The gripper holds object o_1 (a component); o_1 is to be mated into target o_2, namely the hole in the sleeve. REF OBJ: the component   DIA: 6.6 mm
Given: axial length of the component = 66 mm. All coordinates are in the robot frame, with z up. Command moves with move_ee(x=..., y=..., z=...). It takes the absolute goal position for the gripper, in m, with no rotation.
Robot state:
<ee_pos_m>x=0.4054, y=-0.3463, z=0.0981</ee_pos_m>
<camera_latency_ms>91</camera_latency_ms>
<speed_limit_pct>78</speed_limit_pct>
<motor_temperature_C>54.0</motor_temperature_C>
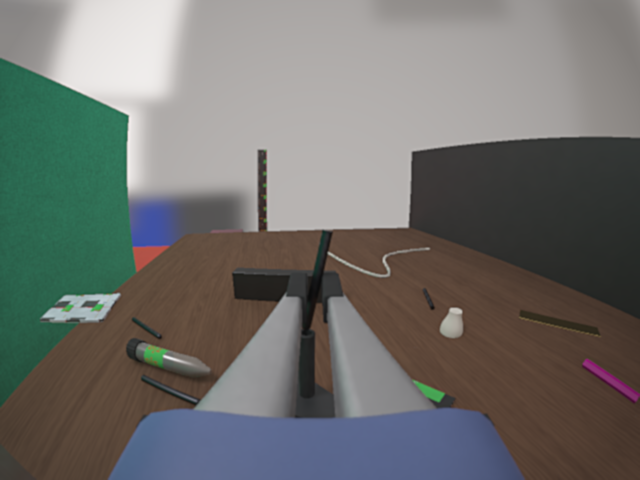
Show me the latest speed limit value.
78%
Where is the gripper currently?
x=0.4054, y=-0.3463, z=0.0981
